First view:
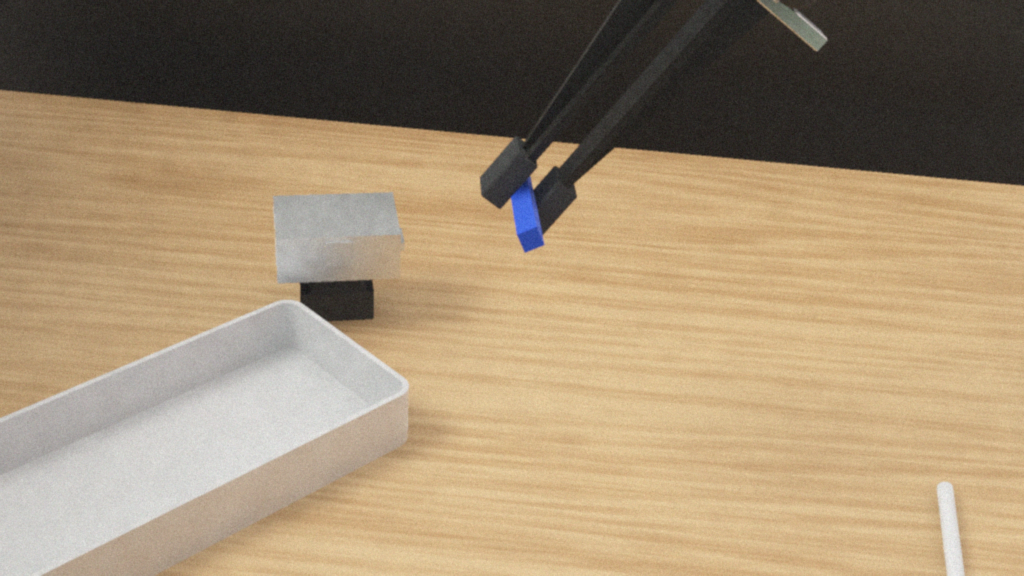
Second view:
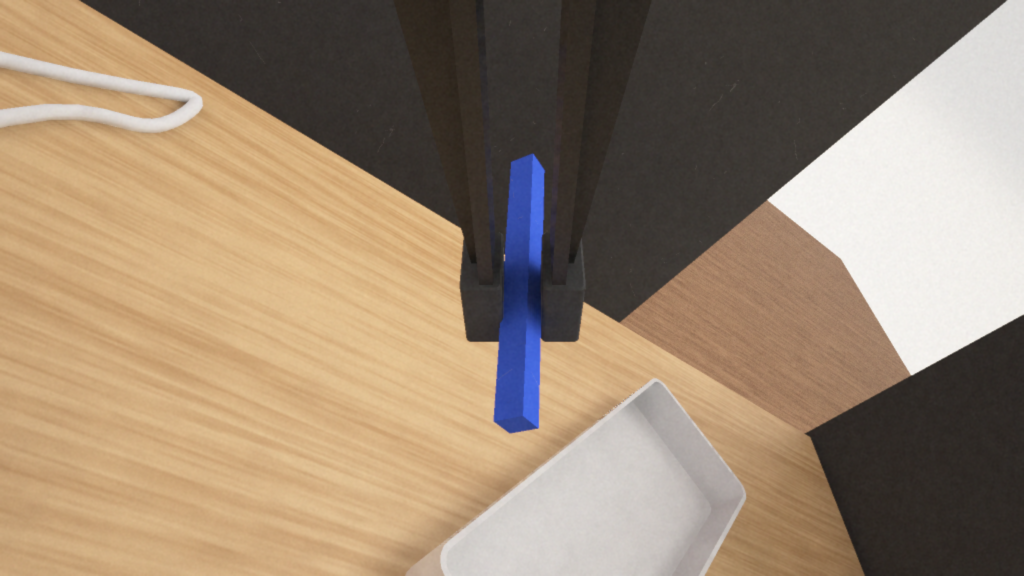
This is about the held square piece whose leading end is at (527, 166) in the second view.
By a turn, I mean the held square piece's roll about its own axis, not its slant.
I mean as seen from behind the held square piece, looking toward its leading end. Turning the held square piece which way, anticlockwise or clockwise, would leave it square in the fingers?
Clockwise
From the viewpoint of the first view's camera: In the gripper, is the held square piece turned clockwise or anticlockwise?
Clockwise
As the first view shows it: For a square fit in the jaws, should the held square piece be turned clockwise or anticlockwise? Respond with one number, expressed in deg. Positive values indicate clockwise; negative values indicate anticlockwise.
-28.4
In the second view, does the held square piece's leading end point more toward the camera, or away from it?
Away
